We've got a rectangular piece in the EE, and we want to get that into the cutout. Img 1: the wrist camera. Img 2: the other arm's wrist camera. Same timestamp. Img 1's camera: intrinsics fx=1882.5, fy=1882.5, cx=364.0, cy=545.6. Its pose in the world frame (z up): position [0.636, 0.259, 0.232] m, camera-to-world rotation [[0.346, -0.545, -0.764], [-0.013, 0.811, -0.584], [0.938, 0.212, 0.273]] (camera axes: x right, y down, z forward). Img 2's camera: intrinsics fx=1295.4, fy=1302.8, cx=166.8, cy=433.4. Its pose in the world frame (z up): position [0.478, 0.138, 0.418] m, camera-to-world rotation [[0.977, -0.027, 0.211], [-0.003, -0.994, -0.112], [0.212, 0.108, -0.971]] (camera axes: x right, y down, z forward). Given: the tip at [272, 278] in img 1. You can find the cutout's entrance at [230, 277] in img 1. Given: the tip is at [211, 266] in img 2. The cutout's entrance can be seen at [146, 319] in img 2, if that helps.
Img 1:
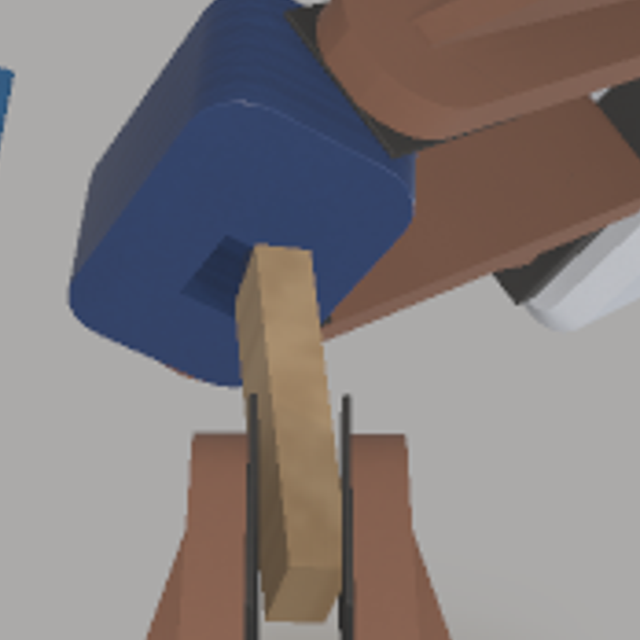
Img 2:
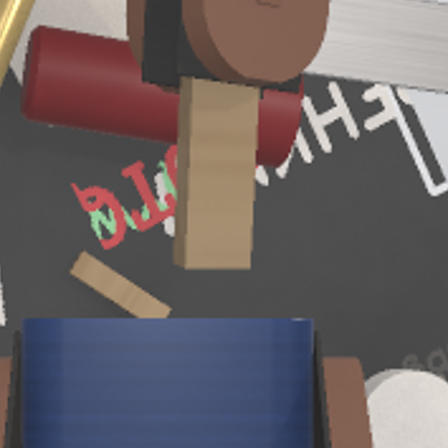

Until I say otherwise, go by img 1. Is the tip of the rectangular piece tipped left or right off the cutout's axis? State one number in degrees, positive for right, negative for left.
-9.2
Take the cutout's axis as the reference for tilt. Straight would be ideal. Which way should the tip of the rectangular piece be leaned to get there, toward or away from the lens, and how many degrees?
Away from the lens, 2.1°
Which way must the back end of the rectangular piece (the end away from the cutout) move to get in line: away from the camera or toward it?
Toward it
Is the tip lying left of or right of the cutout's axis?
Right
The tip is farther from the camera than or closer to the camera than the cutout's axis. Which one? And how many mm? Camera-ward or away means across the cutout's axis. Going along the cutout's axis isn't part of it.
Closer, 7 mm
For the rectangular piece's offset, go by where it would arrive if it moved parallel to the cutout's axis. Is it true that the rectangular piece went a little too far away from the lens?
No
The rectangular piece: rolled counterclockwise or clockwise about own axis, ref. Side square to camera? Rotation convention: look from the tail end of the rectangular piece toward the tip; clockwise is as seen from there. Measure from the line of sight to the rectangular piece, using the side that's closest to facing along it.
Clockwise
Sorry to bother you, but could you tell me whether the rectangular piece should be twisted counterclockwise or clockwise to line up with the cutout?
Clockwise
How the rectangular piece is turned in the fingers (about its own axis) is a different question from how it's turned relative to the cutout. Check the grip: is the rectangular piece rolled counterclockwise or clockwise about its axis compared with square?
Clockwise
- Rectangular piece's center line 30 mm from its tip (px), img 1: [302, 553]
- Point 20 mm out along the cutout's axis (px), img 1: [211, 437]
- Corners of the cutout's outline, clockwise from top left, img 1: [226, 234], [283, 262], [235, 318], [179, 292]
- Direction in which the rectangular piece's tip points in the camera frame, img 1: [-0.11, -0.83, 0.55]
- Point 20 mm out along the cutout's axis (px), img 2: [145, 151]
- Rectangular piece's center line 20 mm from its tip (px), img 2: [218, 93]
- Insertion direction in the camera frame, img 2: [0.00, 1.00, 0.07]
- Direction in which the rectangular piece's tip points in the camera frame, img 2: [-0.04, 0.97, 0.23]
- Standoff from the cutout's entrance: 6 mm
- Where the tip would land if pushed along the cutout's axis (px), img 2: [211, 318]
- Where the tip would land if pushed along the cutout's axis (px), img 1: [277, 229]
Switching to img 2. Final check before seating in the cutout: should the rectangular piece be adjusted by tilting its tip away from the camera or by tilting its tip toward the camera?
It should be adjusted by tilting its tip 9.2° toward the camera.
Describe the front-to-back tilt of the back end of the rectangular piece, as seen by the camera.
Leaning toward the camera
